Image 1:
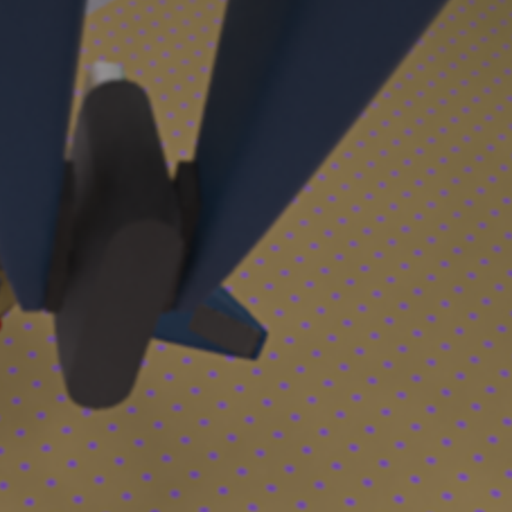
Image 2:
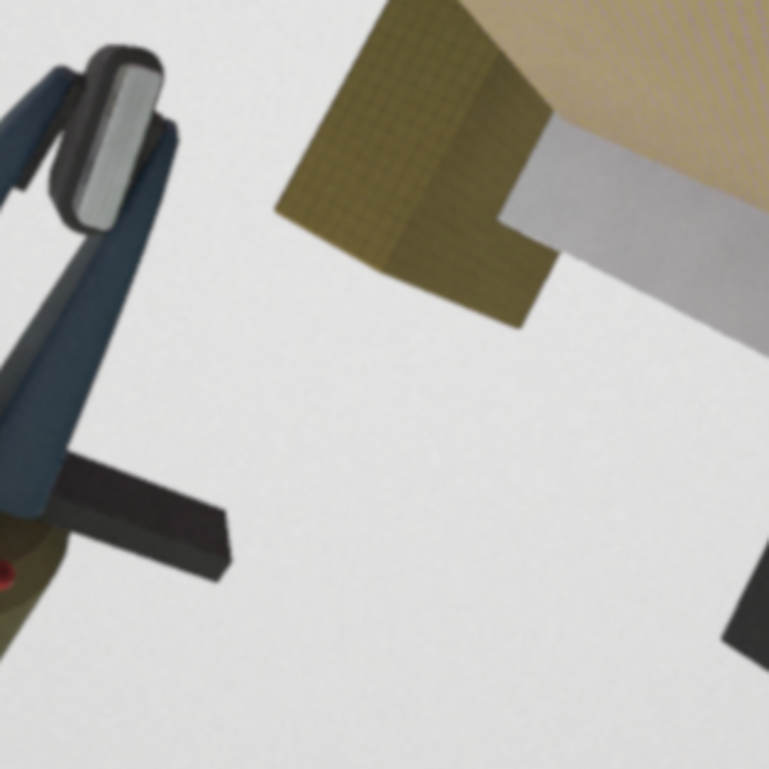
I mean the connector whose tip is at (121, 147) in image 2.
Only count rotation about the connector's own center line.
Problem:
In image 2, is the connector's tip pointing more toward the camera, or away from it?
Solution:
toward
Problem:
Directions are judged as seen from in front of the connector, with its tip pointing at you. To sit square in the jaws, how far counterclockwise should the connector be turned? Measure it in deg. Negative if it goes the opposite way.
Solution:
-9
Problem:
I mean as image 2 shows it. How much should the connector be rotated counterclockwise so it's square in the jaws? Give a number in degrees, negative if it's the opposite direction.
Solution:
-9
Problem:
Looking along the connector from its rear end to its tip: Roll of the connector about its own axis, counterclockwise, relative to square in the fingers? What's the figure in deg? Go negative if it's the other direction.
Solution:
-9
